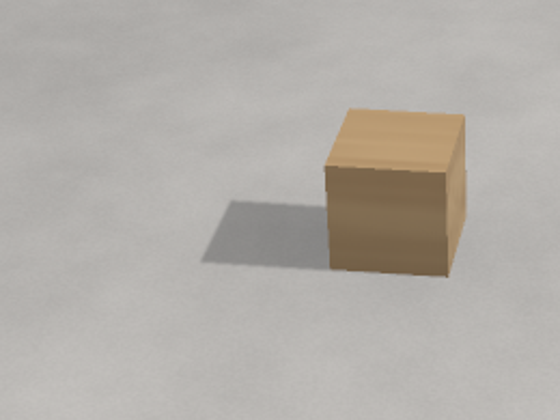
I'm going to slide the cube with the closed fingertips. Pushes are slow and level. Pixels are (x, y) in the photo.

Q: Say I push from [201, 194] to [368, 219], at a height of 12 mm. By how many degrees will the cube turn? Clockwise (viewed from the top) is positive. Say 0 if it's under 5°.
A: -30
